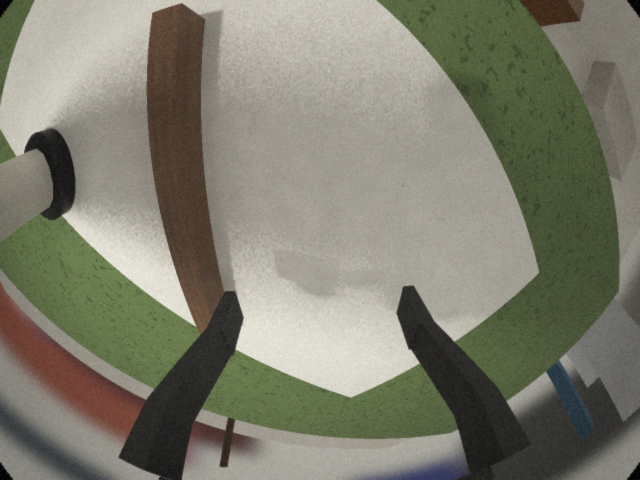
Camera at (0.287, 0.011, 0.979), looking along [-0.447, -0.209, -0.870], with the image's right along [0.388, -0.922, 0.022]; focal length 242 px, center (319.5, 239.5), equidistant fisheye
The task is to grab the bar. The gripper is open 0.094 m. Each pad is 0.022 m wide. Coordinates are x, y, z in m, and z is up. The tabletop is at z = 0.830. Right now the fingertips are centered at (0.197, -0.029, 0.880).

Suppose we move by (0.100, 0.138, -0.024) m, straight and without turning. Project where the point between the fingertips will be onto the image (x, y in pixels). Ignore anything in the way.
(155, 54)

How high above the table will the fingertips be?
0.027 m

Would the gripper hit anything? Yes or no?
No

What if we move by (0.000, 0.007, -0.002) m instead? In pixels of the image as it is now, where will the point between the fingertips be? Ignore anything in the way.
(308, 299)

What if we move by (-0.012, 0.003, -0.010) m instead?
(307, 305)
